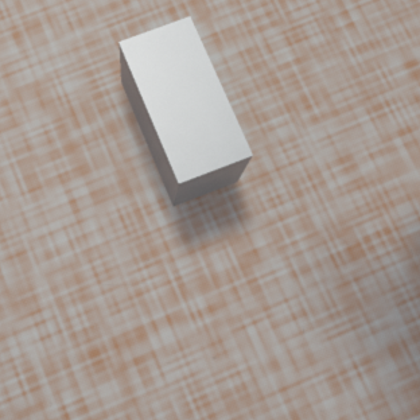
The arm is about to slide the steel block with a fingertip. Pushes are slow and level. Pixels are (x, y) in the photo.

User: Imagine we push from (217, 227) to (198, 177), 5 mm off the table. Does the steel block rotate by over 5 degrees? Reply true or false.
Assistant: false
